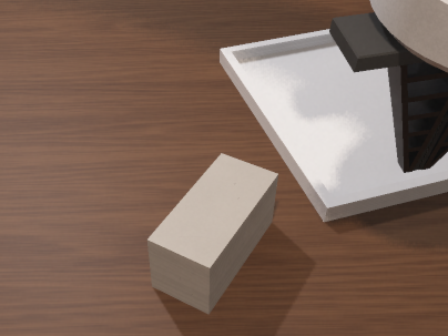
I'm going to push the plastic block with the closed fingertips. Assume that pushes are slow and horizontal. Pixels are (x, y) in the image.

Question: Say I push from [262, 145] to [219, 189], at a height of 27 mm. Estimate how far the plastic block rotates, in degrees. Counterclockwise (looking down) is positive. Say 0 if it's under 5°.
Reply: 15
